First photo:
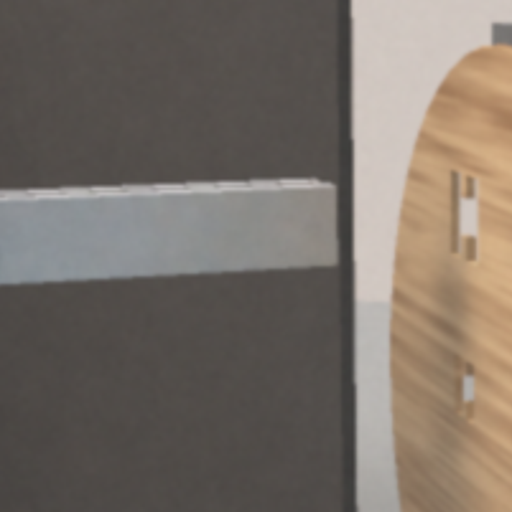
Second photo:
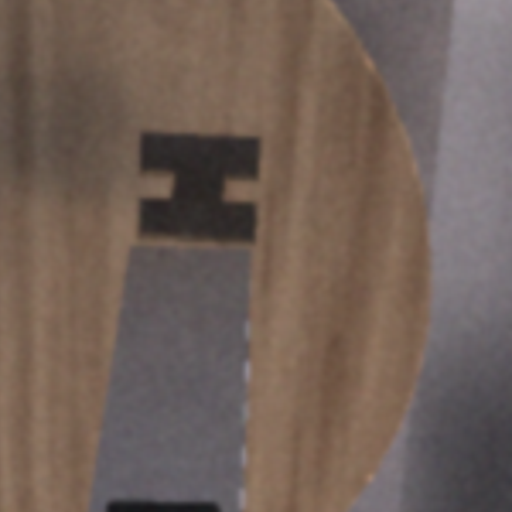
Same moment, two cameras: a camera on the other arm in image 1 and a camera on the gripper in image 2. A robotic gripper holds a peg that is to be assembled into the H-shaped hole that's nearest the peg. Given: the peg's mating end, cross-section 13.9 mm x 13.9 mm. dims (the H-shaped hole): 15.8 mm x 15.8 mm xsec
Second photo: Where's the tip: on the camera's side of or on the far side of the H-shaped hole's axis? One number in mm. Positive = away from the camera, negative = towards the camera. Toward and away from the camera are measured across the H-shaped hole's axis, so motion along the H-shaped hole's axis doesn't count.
0.7
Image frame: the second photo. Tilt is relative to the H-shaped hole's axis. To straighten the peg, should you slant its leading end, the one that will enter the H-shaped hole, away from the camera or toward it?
away
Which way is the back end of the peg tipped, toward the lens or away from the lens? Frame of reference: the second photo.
Away from the lens
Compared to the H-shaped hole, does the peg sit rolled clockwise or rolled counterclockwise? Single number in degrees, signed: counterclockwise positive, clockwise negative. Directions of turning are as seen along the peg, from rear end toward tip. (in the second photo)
1
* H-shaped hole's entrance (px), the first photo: (463, 217)
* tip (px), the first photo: (325, 221)
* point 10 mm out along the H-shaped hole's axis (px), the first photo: (410, 219)
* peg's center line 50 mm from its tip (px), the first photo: (36, 235)
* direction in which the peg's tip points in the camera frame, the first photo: [0.93, -0.05, 0.36]
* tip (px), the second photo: (190, 297)
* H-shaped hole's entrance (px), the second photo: (197, 189)
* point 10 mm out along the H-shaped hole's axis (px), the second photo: (193, 226)
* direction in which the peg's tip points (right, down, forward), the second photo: [0.01, -0.55, 0.84]
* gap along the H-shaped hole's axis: 25.8 mm
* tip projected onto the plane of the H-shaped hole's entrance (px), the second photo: (201, 194)
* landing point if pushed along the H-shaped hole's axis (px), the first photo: (465, 215)
